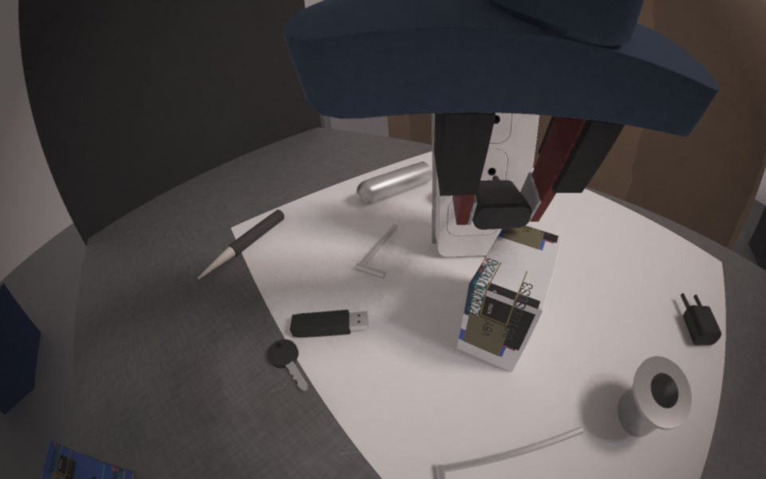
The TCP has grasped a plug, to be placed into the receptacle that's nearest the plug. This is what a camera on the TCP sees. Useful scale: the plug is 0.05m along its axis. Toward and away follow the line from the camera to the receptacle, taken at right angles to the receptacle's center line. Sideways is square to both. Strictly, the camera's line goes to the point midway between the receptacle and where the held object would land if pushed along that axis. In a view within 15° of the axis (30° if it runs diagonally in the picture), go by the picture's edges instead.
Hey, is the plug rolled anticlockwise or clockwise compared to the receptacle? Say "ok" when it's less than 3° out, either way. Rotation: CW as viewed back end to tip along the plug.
ok
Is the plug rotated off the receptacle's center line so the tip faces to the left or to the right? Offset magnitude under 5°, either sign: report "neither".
neither
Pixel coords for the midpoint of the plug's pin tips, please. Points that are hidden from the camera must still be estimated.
(481, 178)
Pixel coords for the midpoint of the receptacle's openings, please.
(478, 171)
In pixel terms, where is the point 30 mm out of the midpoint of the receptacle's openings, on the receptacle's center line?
(490, 191)
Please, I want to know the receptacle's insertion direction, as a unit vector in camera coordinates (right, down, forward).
[0.05, -0.59, 0.81]
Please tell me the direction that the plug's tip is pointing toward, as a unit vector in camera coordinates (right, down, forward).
[0.05, -0.59, 0.81]
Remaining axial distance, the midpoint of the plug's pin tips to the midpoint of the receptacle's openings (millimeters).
6.4 mm
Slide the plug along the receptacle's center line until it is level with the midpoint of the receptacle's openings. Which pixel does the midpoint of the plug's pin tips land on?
(479, 174)
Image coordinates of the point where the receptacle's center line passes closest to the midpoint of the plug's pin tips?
(480, 175)
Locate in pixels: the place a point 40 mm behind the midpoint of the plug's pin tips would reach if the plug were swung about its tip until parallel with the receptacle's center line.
(498, 208)
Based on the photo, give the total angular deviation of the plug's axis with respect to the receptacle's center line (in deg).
0°
